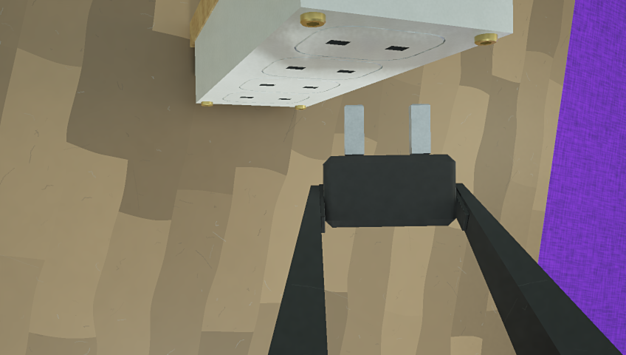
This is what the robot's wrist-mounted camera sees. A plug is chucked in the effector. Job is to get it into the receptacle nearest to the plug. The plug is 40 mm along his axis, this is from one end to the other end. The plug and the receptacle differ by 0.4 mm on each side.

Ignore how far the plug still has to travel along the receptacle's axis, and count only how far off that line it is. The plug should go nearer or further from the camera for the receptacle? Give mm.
Nearer, 3.4 mm.
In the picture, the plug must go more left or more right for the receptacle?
More left
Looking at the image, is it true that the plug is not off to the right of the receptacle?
No
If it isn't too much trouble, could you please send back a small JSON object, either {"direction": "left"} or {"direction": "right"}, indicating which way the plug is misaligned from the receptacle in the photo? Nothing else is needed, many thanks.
{"direction": "right"}
